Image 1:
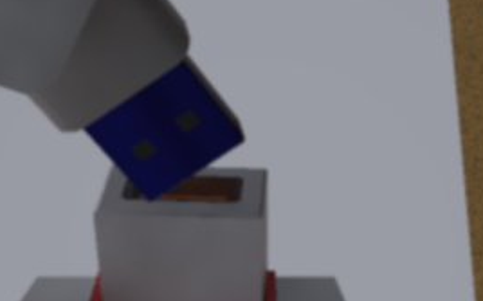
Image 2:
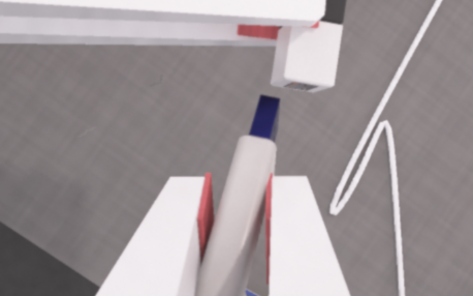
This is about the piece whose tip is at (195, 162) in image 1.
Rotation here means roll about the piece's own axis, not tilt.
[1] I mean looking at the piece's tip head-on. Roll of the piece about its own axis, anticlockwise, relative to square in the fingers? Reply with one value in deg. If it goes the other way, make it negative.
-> 3.1

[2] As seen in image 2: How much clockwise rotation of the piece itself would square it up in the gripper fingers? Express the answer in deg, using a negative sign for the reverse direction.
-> -3.1

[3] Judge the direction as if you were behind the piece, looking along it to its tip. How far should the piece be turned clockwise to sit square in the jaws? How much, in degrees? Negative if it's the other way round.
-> -3.1

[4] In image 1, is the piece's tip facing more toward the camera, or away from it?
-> away
